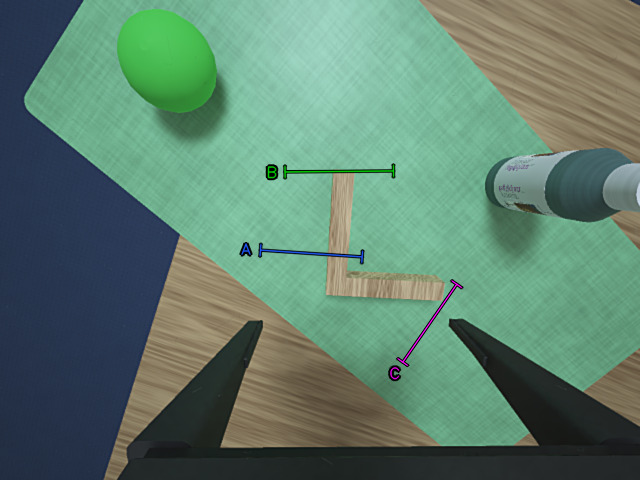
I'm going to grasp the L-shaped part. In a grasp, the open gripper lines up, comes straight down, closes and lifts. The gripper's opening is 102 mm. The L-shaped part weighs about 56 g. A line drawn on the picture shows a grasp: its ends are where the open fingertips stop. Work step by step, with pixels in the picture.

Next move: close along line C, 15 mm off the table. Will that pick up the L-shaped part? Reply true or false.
Open fingertips: [402, 362] and [456, 284]
Way in: clear.
Between the pads: nothing. They close 5 mm to the side of it.
Answer: false
